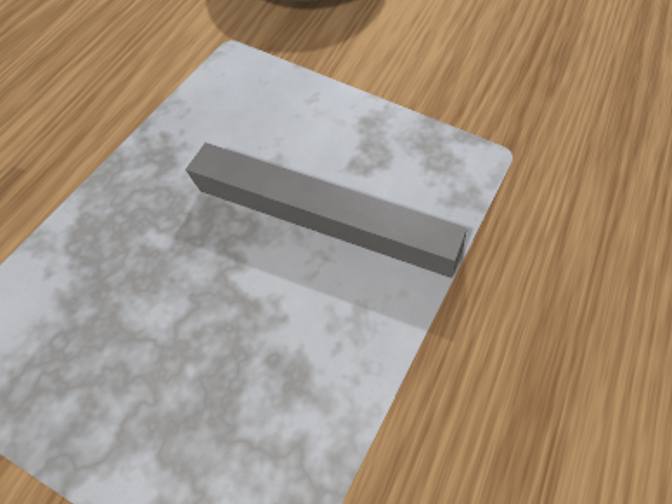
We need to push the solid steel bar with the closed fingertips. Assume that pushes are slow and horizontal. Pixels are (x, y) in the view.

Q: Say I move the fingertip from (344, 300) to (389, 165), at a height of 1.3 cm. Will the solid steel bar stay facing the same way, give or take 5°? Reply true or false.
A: false

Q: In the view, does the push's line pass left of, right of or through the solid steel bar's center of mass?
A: Right of it

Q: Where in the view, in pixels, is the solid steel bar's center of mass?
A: (325, 208)
